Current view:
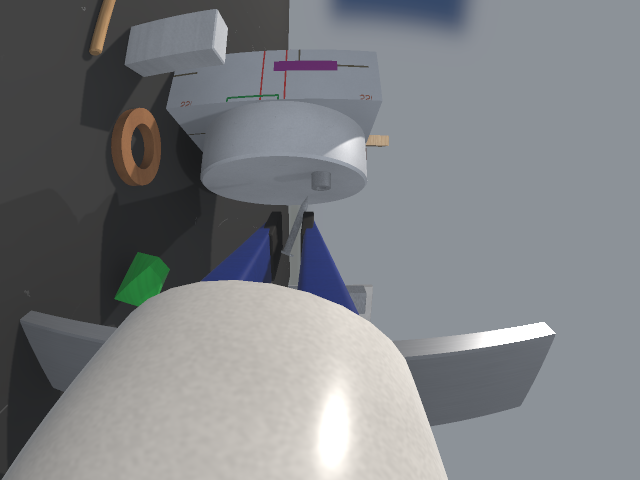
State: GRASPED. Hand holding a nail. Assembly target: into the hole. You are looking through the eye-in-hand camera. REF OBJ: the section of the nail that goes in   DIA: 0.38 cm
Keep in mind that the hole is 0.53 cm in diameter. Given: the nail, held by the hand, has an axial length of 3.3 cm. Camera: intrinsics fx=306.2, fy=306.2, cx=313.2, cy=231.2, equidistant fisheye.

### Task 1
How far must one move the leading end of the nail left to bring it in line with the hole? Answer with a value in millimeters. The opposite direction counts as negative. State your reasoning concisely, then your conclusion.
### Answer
Tip at (308, 196), hole at (321, 188)
Gap along the axis ≈ 3.7 mm
Pushed straight in, it lands at (308, 189)
Its miss has a component of 12.8 px left
Scale that way ≈ 1.91 px/mm
Offset = 12.8 / 1.91 = 6.7 mm
So: -6.7

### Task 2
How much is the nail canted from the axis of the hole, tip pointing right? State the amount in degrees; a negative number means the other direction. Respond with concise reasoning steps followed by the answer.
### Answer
Tip at (308, 196)
30 mm back along its center line: (287, 249)
If it were straight, that would be at (308, 253)
The difference has a component of 20.5 px left
At about 1.95 px/mm, that's 20.5 / 1.95 = 10.5 mm
Its back end leans asin(10.5 / 30) = 20° that way, so its tip points right
So: 20
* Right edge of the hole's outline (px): (326, 188)
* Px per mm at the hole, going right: 1.9
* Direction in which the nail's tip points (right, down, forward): [0.35, -0.93, 0.13]
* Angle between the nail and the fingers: 66°
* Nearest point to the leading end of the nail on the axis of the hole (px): (321, 194)
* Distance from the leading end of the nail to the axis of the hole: 7.1 mm
